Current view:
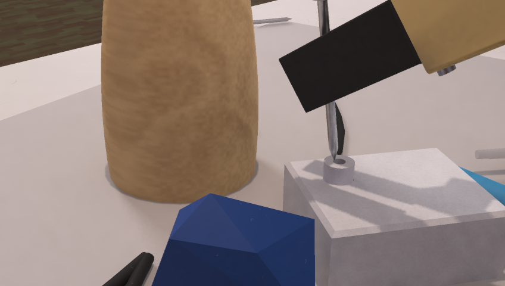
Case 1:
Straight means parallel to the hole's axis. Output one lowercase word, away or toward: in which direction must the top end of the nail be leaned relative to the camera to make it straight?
away
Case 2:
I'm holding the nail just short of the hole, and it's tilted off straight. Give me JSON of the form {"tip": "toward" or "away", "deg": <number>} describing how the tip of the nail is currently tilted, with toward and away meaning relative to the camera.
{"tip": "away", "deg": 5}
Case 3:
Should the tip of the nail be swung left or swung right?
It should be swung left.
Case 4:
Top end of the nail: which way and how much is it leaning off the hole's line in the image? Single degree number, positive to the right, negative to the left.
-7°
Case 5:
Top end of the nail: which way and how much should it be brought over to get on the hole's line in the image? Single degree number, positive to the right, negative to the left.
7°
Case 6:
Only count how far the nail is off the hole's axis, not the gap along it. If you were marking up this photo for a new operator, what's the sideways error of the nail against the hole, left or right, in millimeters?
Left, 1.8 mm
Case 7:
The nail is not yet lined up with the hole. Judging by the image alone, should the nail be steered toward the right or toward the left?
Toward the right
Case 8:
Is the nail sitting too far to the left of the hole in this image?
Yes
